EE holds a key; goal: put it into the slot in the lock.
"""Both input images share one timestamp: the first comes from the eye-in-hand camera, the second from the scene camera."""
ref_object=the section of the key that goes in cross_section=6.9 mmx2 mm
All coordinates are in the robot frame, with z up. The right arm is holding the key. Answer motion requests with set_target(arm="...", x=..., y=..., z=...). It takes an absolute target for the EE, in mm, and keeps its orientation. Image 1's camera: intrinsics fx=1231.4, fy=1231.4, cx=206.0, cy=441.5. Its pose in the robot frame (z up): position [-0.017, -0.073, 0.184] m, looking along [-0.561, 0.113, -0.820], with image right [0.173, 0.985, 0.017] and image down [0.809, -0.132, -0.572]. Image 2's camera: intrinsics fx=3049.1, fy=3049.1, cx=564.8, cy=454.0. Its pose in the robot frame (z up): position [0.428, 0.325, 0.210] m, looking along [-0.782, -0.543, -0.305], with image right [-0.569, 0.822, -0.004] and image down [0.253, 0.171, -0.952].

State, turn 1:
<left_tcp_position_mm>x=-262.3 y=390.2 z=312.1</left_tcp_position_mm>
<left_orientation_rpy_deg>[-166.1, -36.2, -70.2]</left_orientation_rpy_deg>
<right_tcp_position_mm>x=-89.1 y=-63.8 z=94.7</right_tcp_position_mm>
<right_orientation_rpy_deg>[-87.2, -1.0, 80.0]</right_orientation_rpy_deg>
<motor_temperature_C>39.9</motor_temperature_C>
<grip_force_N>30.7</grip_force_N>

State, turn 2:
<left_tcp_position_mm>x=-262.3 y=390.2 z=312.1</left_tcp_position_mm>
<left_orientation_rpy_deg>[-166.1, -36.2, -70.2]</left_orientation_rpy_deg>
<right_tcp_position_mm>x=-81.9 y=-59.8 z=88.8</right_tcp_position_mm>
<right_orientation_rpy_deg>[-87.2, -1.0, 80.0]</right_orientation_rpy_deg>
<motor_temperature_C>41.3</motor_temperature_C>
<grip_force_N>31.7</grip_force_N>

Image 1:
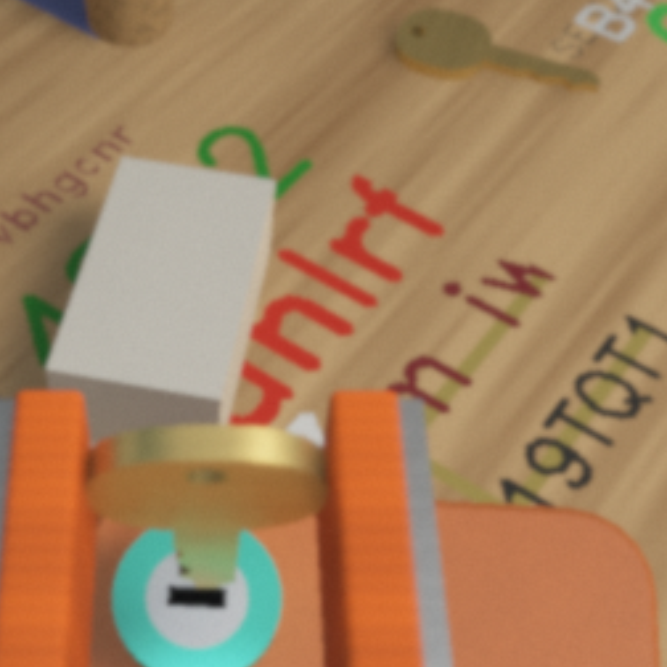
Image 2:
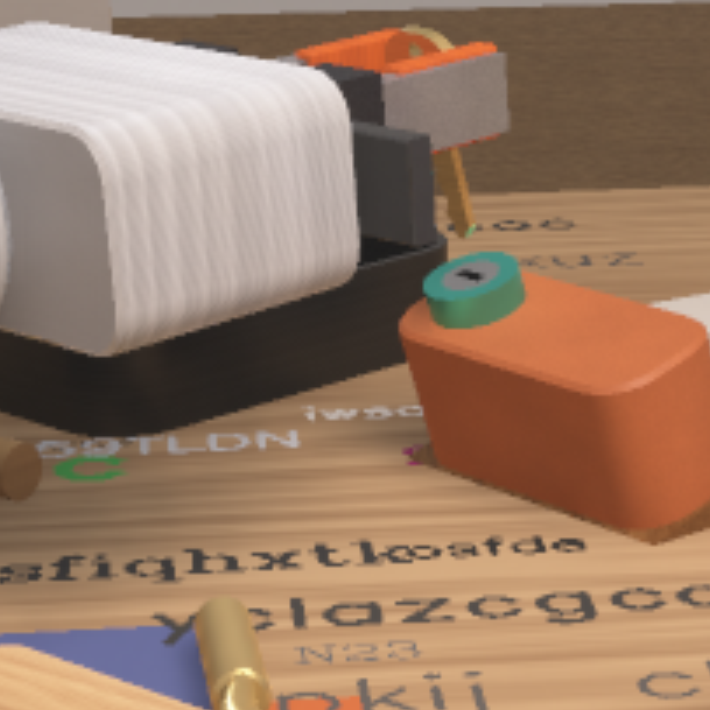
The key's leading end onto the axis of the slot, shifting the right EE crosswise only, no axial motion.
set_target(arm="right", x=-81.7, y=-60.9, z=88.7)
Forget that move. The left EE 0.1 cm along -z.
set_target(arm="left", x=-262.3, y=390.2, z=311.1)
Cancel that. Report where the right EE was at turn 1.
x=-89.1 y=-63.8 z=94.7
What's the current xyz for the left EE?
x=-262.3 y=390.2 z=312.1
